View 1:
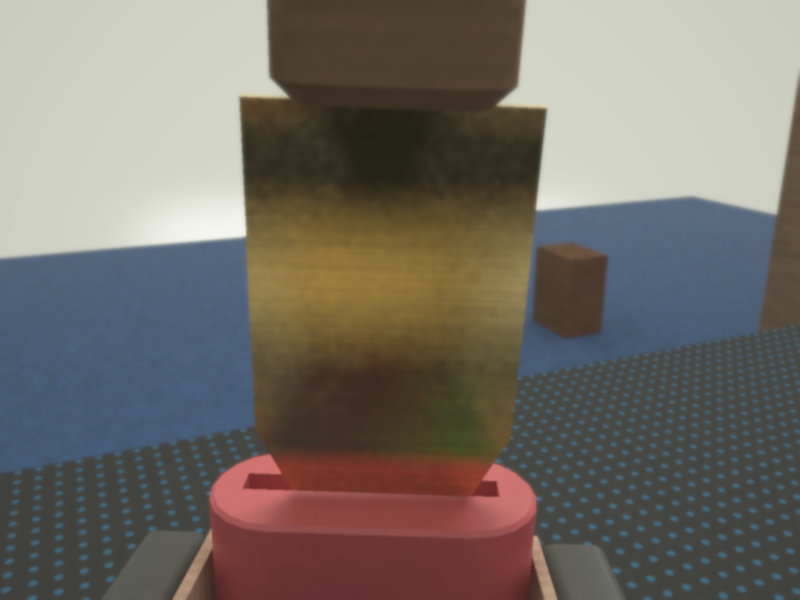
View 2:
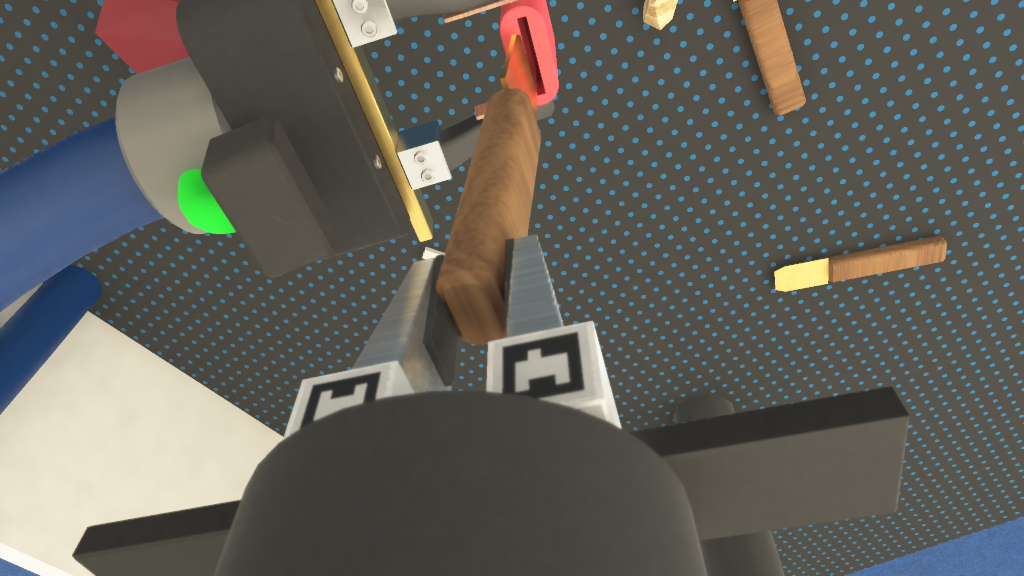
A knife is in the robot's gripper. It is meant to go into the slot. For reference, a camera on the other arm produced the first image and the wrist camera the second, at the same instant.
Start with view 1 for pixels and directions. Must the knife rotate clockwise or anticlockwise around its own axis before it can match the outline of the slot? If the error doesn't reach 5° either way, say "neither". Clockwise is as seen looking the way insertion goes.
neither
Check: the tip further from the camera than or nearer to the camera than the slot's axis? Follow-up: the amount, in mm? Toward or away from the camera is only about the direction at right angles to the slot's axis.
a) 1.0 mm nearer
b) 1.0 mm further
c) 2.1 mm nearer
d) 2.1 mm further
c
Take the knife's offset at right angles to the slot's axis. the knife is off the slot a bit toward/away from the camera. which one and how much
toward, 2.1 mm
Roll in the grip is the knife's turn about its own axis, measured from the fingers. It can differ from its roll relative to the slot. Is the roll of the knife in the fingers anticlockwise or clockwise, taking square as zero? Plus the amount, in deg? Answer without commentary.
1° anticlockwise
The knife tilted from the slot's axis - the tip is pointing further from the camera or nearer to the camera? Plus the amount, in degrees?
5° further
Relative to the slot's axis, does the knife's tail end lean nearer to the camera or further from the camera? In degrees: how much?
5° nearer
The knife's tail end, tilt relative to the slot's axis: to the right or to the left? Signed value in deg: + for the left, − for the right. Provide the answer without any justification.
-1
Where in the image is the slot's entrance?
[371, 484]
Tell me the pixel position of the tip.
[381, 491]
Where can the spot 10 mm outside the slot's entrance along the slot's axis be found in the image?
[372, 404]
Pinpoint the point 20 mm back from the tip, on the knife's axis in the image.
[386, 327]
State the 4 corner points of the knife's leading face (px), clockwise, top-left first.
[292, 485], [470, 491], [470, 496], [291, 490]
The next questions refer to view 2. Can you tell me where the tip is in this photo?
[527, 62]
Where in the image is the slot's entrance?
[531, 57]
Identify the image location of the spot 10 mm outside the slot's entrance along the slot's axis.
[532, 68]
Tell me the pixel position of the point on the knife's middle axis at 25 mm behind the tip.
[520, 94]
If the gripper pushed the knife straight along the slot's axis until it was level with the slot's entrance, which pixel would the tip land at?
[527, 62]
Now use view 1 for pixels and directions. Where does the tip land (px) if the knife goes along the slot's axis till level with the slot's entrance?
[381, 495]
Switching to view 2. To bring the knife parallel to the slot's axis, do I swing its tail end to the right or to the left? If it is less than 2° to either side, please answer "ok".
right
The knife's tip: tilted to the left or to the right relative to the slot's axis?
right
